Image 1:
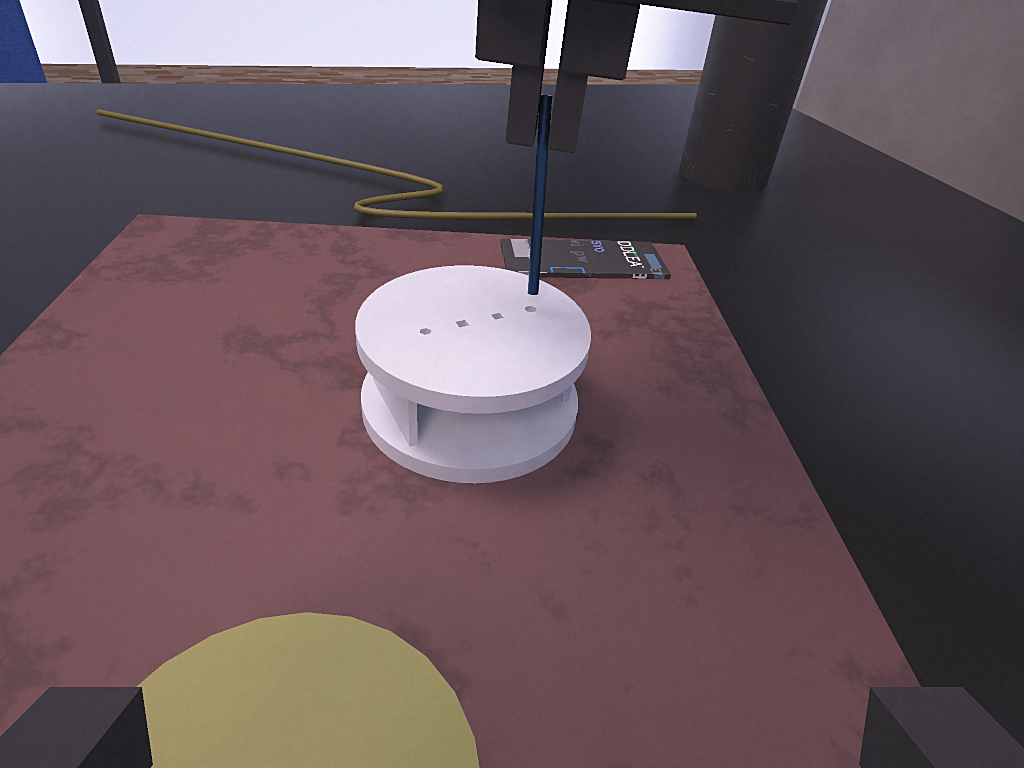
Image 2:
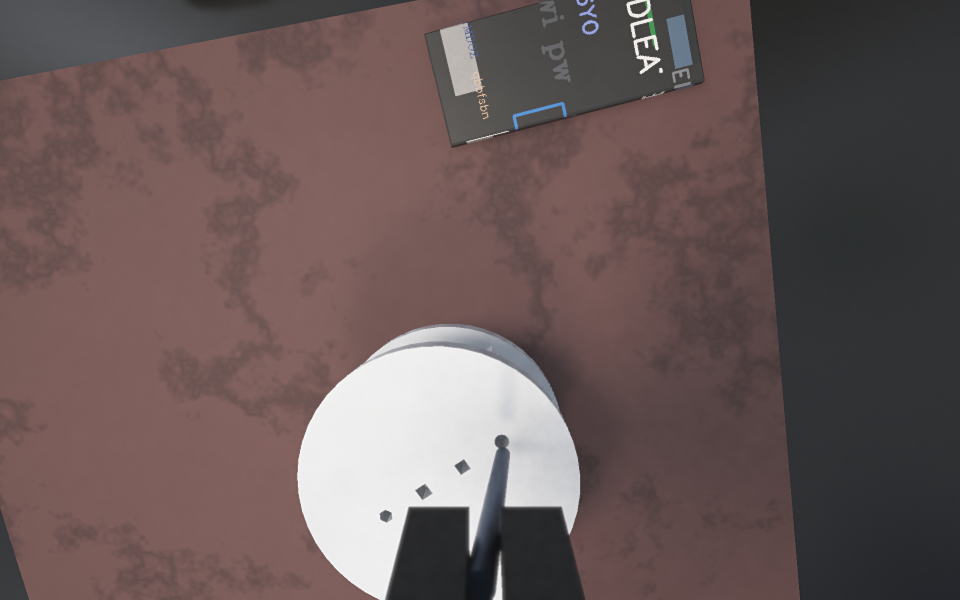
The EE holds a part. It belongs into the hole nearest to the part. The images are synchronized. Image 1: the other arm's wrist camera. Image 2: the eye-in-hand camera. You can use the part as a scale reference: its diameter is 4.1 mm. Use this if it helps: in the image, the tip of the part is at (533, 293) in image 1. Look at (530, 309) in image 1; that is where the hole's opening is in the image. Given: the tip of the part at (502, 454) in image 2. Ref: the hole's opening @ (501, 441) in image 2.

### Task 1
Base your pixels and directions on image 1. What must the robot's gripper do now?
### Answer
Swing the part's rear end 3° to the right and 13° nearer to the camera, pivoting on its tip. Then guide it straight in.
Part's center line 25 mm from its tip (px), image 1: (537, 225)
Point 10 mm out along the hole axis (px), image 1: (533, 286)
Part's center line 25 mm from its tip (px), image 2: (498, 482)
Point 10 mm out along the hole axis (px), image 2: (502, 457)
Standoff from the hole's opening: 7.2 mm
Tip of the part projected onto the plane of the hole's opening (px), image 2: (502, 443)
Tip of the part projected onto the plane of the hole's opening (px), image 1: (531, 309)

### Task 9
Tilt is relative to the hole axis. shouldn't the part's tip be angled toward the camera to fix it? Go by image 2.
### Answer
yes

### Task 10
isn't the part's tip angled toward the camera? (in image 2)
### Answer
no
